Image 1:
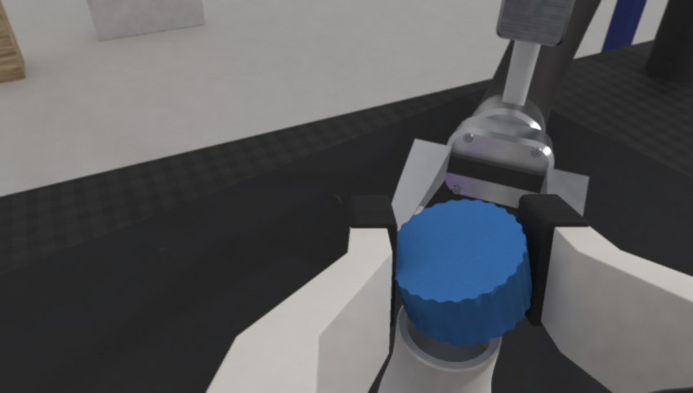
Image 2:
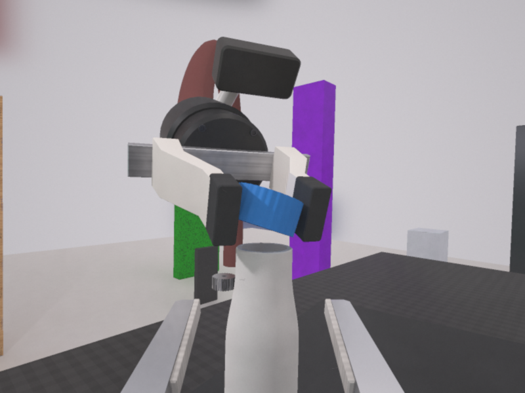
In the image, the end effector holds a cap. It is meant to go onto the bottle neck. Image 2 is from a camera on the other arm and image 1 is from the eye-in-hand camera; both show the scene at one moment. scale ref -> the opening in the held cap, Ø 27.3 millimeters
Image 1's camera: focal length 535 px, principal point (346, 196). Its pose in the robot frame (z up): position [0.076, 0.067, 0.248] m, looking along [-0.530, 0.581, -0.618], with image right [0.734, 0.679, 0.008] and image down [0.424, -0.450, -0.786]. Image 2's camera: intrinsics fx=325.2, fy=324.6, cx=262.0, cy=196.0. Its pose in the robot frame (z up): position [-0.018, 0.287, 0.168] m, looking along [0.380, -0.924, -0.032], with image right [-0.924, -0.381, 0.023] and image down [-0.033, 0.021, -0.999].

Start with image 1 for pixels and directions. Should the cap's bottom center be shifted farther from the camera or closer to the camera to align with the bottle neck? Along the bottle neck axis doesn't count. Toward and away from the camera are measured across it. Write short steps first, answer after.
Image 1: bottom at (465, 290), bottle neck at (449, 325)
Image 2: bottom at (260, 226), bottle neck at (264, 247)
Let g be the gap along the axis, d the offset away from image 1's camera, and s the offset to the right in image 1
s ≈ 2.2 mm
In image 1 it looks 9.1 mm out along the axis: 0.64 g + 0.77 d - 0.01 s = 9.1
In image 2 it looks 9.2 mm out along the axis: 0.98 g - 0.19 d - 0.01 s = 9.2
Solving: g = 10.1 mm, d = 3.5 mm
Final answer: closer
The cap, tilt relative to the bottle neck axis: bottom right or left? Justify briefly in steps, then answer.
Bottom at (465, 290)
10 mm back along its center line: (458, 263)
If it were straight, that would be at (472, 260)
The difference has a component of 13.0 px left
At about 4.44 px/mm, that's 13.0 / 4.44 = 2.9 mm
Its top leans asin(2.9 / 10) = 17° that way, so its bottom points right
Final answer: right
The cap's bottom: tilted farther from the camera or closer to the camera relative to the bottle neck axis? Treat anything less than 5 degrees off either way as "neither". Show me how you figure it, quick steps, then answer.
Bottom at (465, 290)
10 mm back along its center line: (458, 263)
If it were straight, that would be at (472, 260)
The difference has a component of 3.5 px closer to the camera
At about 2.99 px/mm, that's 3.5 / 2.99 = 1.2 mm
Its top leans asin(1.2 / 10) = 7° that way, so its bottom points farther from the camera
Final answer: farther
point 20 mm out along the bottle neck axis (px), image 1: (460, 269)
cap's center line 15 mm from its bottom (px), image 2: (270, 195)
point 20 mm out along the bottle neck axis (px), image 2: (265, 204)
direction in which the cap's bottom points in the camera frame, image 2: [-0.31, 0.95, -0.10]
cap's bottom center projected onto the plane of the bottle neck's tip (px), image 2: (259, 248)
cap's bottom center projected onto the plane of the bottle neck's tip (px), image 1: (460, 316)
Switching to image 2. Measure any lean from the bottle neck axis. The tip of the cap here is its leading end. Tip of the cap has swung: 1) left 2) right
1
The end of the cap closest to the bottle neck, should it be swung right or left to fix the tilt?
It should be swung right.
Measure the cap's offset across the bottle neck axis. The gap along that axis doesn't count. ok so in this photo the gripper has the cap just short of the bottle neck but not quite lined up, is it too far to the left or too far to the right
too far to the left
